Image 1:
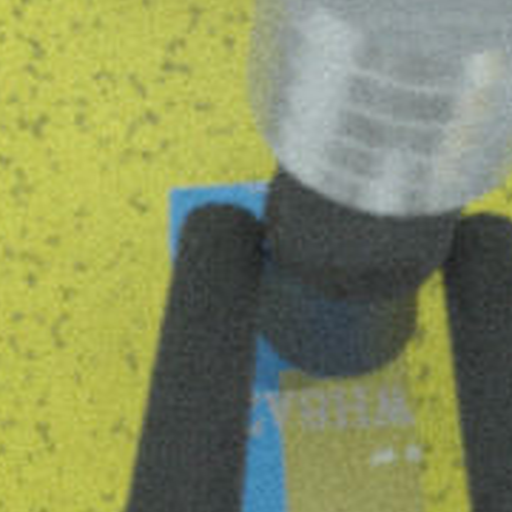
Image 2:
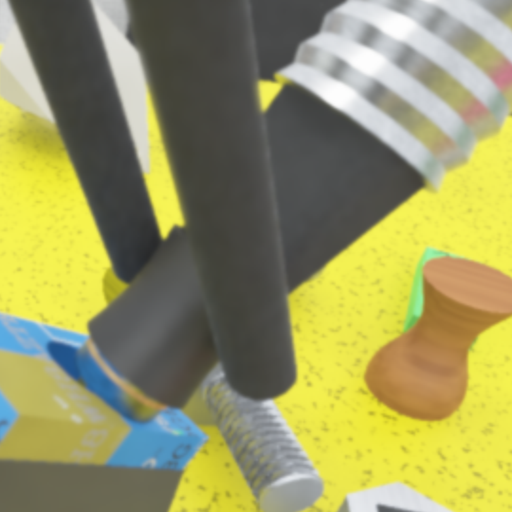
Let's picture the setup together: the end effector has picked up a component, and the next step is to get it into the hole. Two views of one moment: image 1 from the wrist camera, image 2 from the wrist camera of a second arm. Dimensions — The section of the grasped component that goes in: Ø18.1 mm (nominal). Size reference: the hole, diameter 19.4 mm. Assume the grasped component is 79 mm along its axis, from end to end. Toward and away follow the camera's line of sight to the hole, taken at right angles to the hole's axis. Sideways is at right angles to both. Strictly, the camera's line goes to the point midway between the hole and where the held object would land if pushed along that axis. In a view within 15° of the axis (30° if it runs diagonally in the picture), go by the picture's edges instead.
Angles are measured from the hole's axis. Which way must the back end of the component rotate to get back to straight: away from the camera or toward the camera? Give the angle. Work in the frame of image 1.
Toward the camera, 2°
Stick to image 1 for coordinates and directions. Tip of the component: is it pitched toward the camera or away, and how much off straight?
Toward, 2°
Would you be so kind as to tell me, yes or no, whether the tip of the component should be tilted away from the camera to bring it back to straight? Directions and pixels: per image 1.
Yes
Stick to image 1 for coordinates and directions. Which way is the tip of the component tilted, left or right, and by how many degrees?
Left, 7 degrees
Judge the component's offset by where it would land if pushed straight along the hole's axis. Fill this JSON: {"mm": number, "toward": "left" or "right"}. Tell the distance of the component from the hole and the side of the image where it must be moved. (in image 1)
{"mm": 5.8, "toward": "left"}
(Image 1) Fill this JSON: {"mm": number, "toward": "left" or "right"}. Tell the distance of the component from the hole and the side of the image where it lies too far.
{"mm": 5.8, "toward": "right"}
